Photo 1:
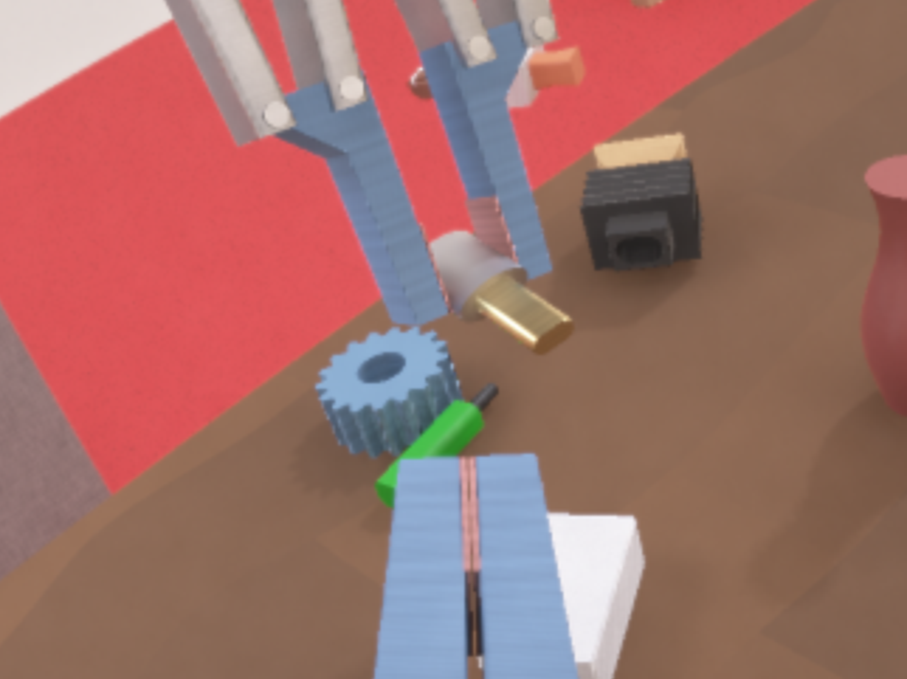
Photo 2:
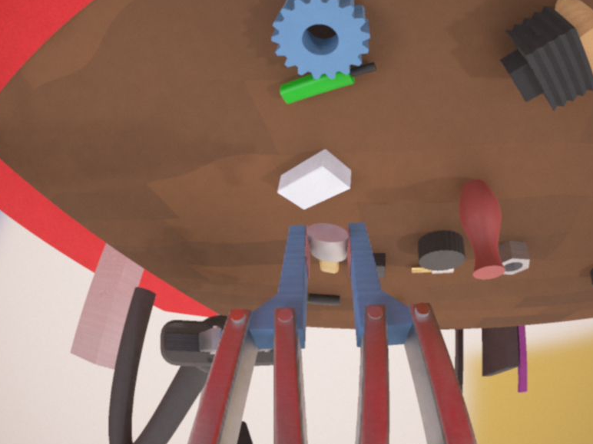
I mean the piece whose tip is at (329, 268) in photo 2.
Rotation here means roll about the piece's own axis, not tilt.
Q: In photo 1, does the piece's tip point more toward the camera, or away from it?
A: toward

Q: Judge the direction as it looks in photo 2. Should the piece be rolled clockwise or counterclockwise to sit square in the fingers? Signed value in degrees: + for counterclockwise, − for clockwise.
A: 13

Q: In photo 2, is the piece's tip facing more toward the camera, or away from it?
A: away

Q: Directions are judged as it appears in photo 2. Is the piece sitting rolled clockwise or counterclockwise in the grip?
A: clockwise
